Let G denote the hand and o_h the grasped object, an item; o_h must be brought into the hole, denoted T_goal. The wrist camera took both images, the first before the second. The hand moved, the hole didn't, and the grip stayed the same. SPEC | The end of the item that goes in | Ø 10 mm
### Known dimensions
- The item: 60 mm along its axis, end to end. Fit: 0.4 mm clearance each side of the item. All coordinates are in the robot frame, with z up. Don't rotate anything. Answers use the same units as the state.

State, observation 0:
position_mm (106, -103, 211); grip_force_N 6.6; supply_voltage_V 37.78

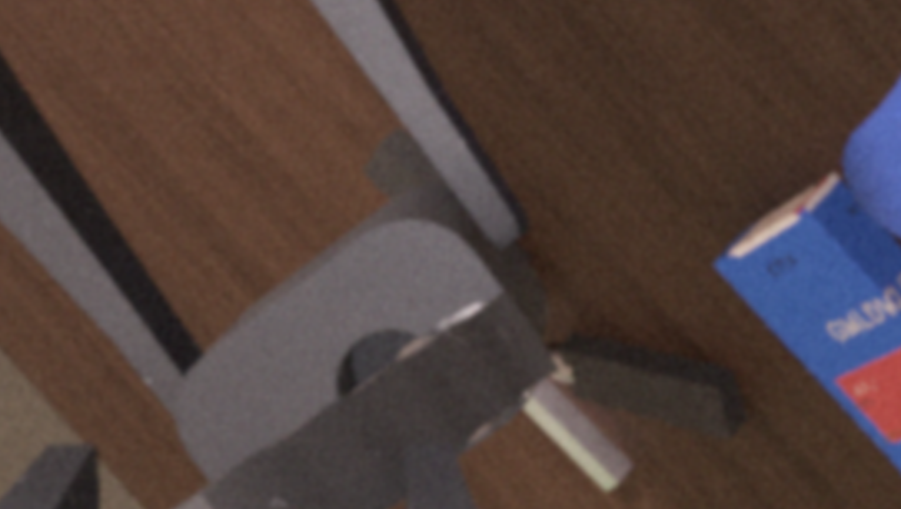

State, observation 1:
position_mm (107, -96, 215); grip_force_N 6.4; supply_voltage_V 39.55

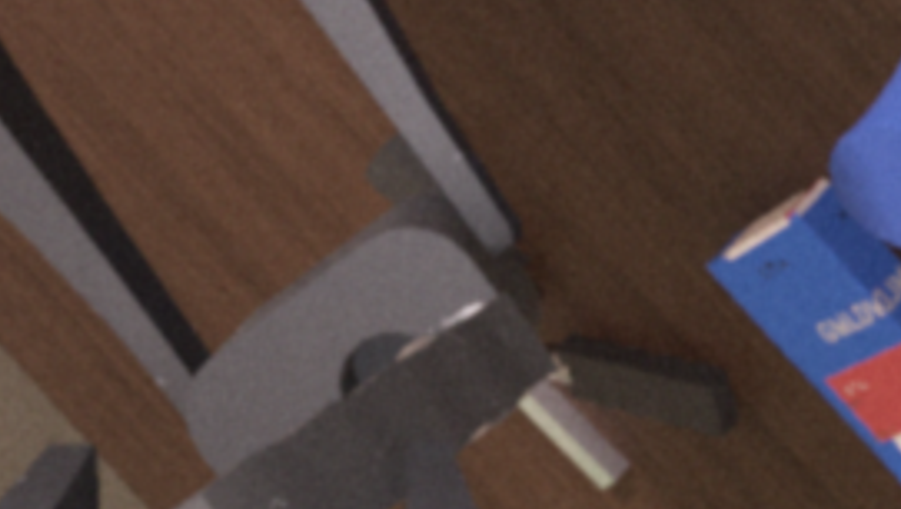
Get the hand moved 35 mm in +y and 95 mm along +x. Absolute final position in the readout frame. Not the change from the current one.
(202, -61, 215)
